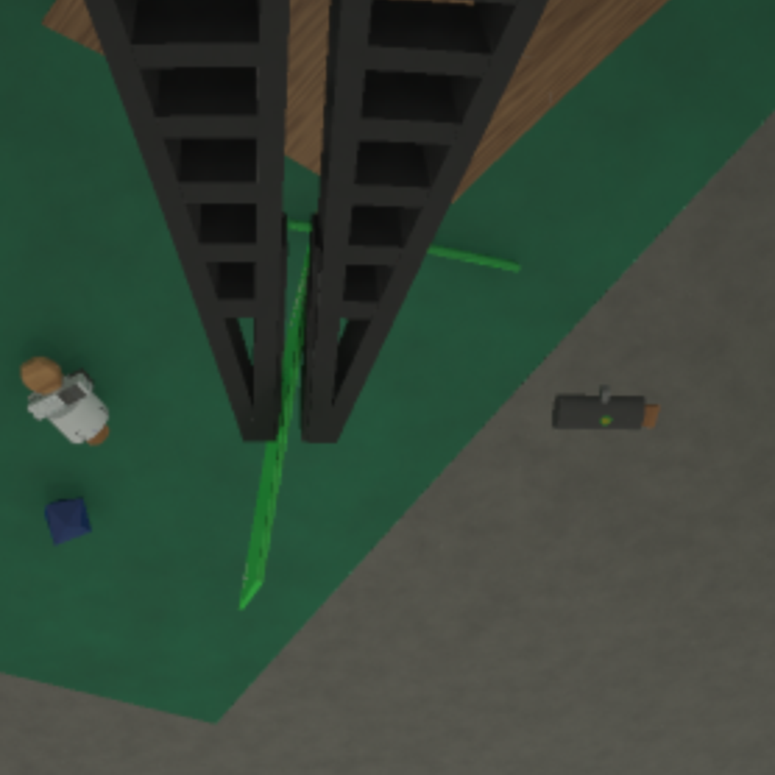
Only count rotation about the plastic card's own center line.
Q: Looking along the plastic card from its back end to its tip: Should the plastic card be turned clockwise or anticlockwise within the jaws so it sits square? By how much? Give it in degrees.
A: anticlockwise, 10°
